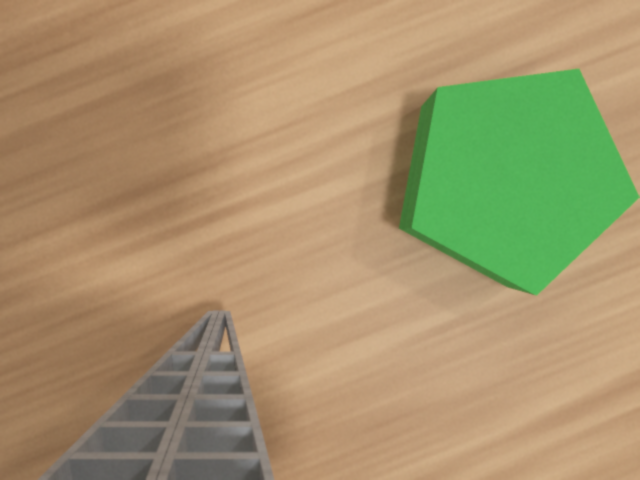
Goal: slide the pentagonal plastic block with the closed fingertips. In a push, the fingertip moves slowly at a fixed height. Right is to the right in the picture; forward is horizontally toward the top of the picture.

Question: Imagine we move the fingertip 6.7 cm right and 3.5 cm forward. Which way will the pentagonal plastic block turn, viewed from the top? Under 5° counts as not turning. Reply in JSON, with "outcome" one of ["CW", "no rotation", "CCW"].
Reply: {"outcome": "no rotation"}

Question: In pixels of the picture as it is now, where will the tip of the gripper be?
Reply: [457, 193]
